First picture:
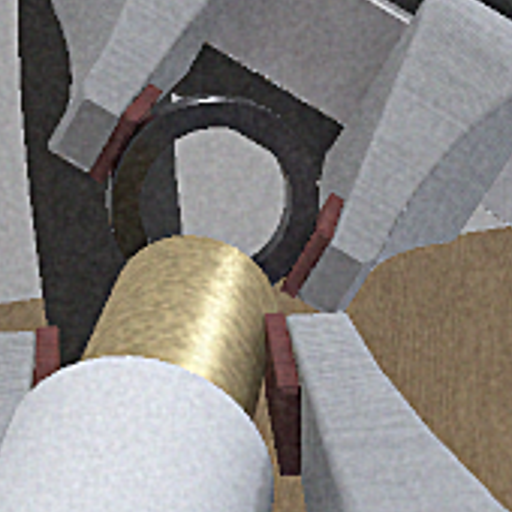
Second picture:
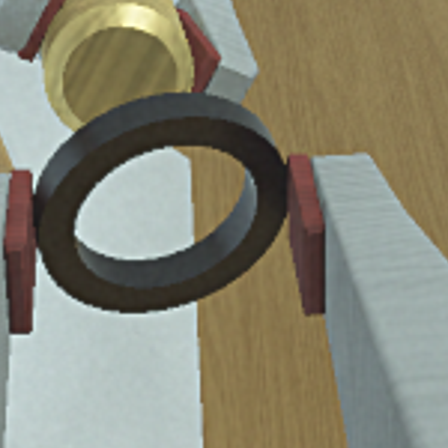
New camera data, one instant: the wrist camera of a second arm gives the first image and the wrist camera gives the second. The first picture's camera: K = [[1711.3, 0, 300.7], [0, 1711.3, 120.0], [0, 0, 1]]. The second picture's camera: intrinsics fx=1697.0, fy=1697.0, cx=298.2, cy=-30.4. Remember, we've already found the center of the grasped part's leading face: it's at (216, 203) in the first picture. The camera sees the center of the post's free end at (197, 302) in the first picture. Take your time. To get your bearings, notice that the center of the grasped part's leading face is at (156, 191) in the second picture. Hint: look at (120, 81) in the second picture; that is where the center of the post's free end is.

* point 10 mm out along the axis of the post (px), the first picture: (212, 260)

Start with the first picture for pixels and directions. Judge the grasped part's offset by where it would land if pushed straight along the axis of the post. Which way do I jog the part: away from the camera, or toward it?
toward

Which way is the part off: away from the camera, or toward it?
away
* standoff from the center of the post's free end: 27 mm
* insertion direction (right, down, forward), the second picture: [-0.17, -0.28, 0.95]
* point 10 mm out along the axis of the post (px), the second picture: (127, 112)

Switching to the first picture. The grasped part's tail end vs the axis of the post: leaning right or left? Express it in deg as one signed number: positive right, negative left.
-12.0

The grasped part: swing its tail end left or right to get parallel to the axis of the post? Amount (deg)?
right, 12.0°
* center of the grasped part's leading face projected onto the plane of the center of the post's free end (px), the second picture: (134, 95)
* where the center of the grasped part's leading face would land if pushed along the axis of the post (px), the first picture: (176, 308)
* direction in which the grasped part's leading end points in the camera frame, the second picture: [-0.32, -0.56, 0.77]

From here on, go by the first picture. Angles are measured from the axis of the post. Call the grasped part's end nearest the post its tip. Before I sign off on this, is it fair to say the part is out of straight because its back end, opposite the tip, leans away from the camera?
Yes

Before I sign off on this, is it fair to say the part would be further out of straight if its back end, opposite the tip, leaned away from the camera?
Yes

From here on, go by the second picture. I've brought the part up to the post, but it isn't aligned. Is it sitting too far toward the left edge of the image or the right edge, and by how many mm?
The right edge, 1 mm
